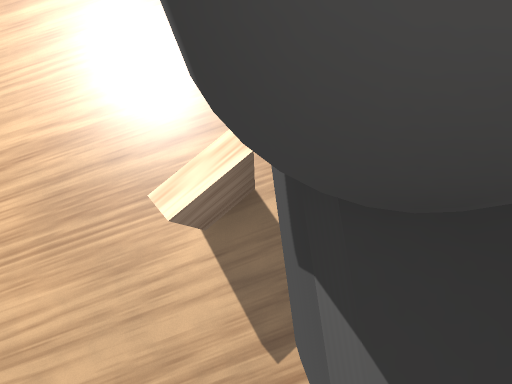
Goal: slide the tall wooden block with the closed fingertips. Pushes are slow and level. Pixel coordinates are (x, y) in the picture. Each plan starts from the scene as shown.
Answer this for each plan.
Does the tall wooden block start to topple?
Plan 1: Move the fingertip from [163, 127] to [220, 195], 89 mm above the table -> Yes
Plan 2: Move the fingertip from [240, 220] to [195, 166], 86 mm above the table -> Yes
